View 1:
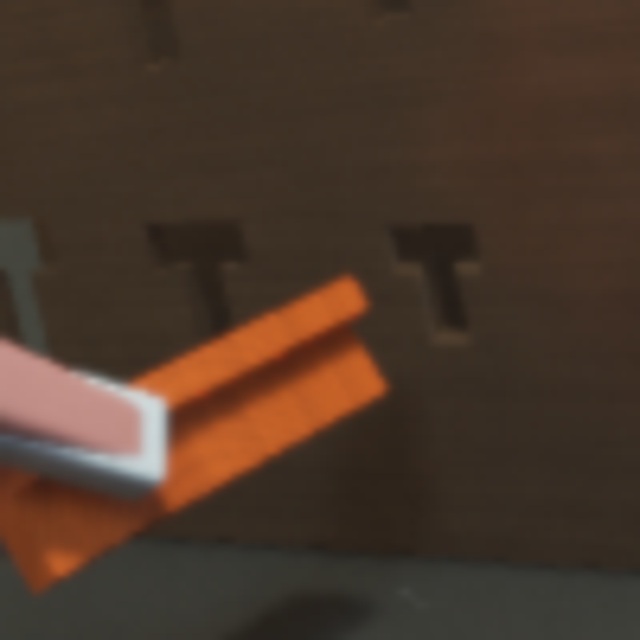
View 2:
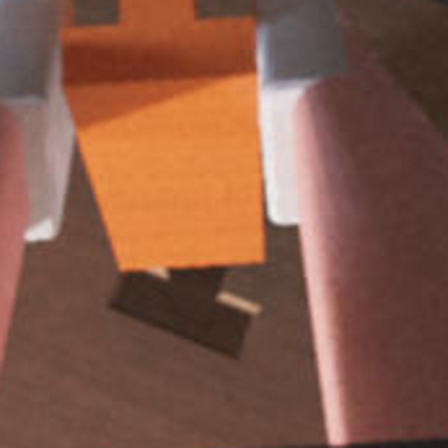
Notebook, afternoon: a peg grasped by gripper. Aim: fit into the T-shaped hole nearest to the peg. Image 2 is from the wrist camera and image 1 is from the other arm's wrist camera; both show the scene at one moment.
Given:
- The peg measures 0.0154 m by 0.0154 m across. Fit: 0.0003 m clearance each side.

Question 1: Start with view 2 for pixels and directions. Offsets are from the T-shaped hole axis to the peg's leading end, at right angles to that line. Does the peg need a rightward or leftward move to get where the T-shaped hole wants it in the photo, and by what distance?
Rightward, 1.2 mm
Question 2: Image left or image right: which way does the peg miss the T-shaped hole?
Image left
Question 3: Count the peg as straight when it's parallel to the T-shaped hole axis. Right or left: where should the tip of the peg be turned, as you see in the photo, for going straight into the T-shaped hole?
left
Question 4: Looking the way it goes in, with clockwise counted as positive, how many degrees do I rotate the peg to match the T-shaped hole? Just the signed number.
+25.0
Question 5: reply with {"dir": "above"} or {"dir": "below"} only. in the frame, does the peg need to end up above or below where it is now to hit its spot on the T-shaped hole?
{"dir": "below"}
